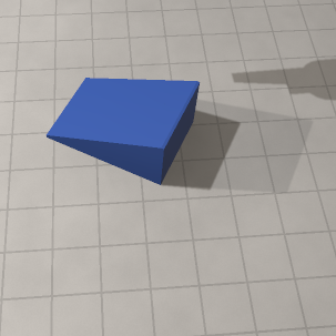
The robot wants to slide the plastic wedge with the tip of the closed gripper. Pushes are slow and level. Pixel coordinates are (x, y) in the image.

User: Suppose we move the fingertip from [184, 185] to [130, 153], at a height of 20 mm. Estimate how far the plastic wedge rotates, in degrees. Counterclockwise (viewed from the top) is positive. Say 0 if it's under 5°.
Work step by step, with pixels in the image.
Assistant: In the image, it goes mostly left.
The center of mass is at [137, 123].
The push's line passes below the center of mass.
Pushing left, below the center of mass, turns it clockwise.
Answer: -24
